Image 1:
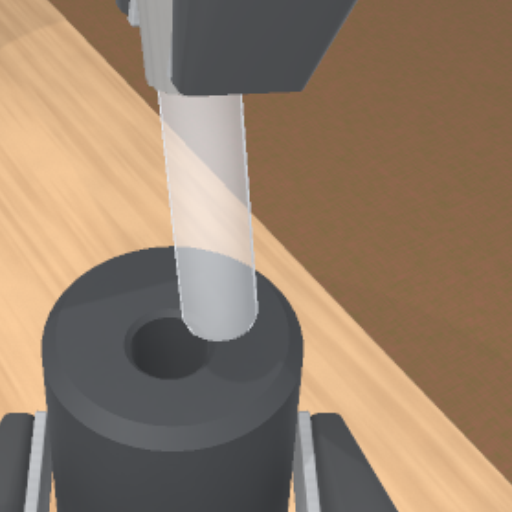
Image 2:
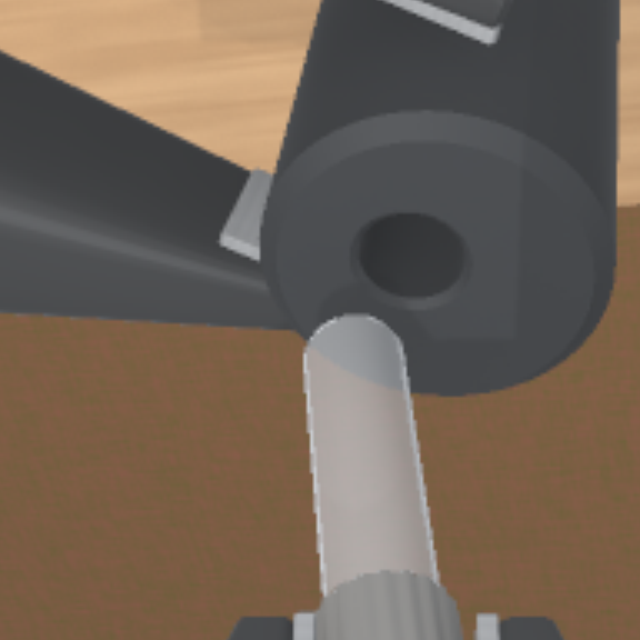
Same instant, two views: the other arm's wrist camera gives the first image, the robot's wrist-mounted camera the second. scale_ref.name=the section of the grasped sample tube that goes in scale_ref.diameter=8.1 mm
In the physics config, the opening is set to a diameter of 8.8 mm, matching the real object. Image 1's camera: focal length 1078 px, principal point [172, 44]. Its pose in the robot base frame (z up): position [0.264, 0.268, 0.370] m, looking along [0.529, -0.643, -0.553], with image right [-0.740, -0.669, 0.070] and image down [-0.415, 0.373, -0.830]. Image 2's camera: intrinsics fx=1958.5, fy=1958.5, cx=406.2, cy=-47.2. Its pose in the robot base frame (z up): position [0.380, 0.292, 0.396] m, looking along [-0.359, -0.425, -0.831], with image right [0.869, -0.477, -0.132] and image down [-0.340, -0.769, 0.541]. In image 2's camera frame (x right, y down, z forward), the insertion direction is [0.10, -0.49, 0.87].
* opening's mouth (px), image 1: [169, 343]
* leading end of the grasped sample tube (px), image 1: [220, 319]
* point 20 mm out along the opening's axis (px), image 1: [169, 207]
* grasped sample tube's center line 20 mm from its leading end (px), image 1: [205, 152]
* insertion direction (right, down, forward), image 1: [0.00, 0.84, 0.55]
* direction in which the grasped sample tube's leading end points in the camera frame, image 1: [0.09, 0.92, 0.38]
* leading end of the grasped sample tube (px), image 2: [352, 350]
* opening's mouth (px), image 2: [410, 261]
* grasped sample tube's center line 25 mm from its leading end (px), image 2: [380, 583]
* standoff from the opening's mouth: 6.4 mm
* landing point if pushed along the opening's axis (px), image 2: [362, 299]
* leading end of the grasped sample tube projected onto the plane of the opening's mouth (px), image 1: [219, 360]
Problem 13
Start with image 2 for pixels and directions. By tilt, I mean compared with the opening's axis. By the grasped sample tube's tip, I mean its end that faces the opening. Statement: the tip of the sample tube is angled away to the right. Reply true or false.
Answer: false
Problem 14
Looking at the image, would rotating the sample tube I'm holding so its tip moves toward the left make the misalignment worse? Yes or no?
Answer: Yes
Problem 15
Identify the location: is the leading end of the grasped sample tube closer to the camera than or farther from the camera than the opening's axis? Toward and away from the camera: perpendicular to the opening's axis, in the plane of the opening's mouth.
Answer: farther
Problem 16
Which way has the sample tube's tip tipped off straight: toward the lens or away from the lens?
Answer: Away from the lens, by 3°.
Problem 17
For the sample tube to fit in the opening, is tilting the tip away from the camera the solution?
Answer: No
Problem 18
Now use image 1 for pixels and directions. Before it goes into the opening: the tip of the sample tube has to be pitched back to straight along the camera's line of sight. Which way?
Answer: Away from the lens
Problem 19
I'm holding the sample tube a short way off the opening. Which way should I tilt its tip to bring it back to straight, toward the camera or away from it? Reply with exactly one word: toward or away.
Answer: away
